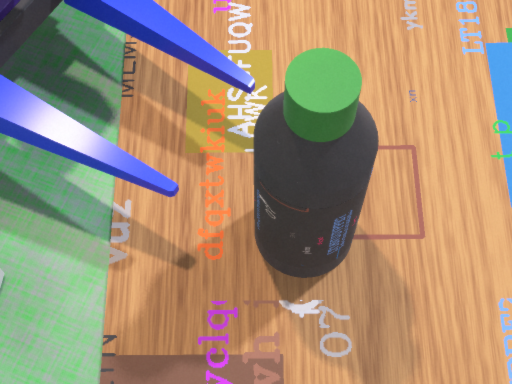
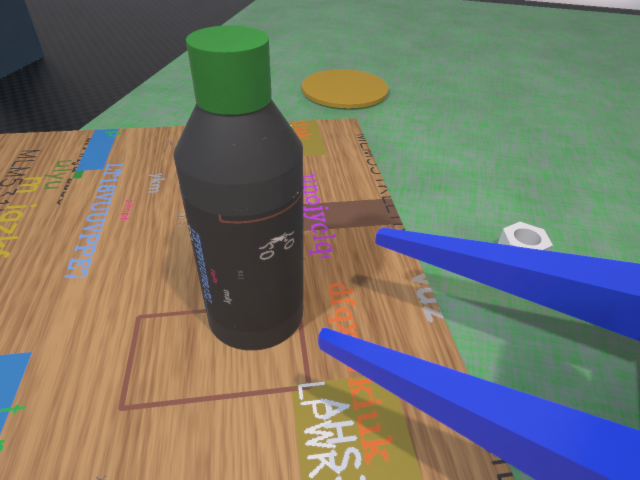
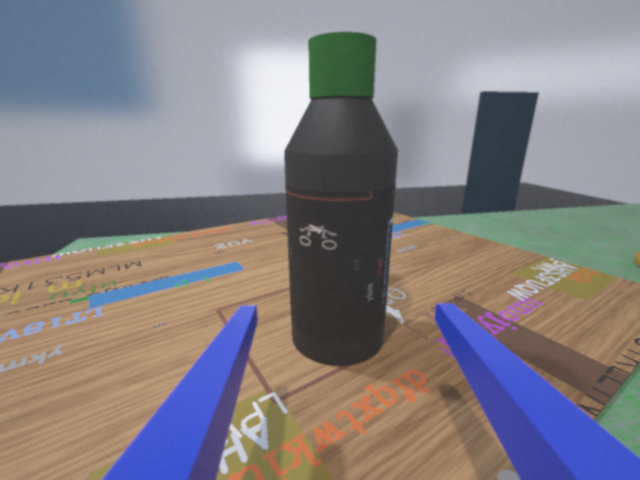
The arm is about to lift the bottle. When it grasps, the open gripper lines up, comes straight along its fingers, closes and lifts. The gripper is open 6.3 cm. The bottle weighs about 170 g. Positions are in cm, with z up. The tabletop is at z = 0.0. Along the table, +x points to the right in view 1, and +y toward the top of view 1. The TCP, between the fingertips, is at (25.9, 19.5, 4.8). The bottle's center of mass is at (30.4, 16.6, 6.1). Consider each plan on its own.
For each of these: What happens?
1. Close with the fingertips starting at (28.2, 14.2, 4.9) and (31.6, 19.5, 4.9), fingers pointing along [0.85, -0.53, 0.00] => It's held firmly, and lifts cleanly.
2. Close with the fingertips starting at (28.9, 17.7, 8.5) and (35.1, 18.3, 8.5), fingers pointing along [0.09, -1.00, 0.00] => A finger hits the bottle on the way in.
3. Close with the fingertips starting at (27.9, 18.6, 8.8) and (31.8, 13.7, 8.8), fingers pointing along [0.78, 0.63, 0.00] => It's held firmly, and lifts cleanly.
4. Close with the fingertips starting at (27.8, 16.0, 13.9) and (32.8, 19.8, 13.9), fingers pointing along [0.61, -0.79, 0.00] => A finger catches its edge, and pushes it aside.
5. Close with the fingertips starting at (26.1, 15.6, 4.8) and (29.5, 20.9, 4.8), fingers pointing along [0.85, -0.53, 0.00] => The fingers miss it, and close on air.
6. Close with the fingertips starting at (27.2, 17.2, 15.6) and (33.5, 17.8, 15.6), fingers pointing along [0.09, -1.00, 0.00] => The fingers miss it, and close on air.
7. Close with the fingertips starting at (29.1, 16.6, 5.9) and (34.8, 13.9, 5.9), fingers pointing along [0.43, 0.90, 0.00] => A finger hits the bottle on the way in.
